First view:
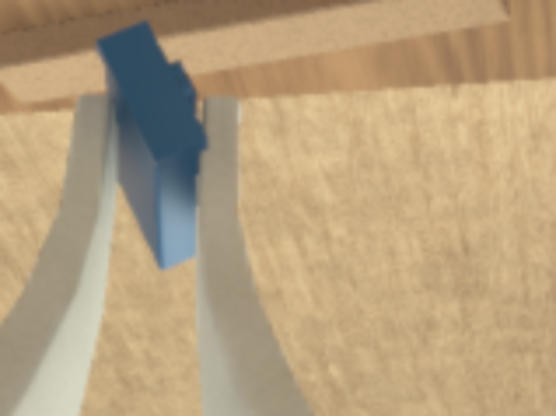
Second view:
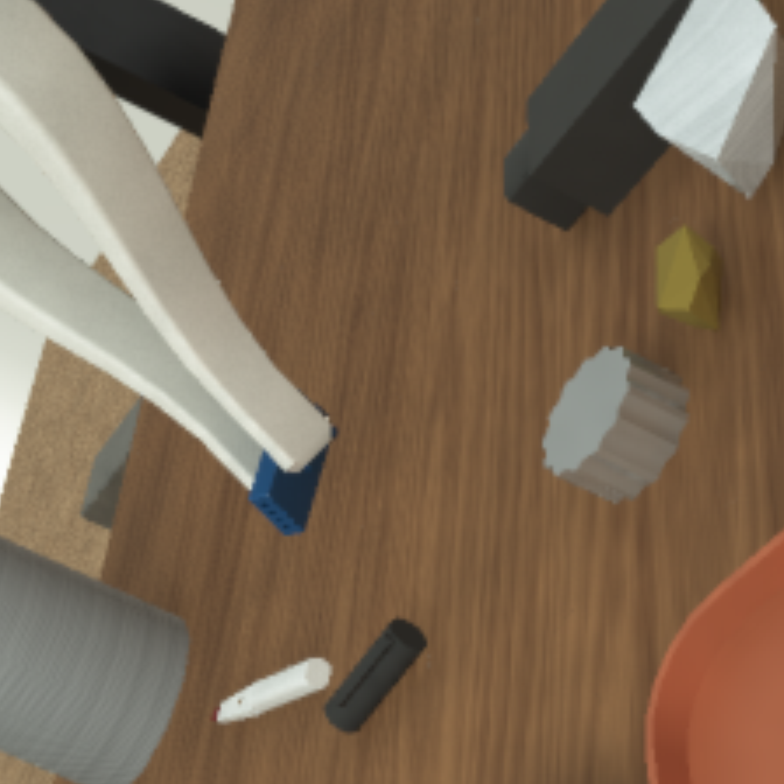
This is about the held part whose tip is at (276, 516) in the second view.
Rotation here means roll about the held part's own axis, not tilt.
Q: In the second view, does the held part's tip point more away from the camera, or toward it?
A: Toward

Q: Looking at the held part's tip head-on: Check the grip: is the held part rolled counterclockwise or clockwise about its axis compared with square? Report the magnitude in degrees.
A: Clockwise, 27°
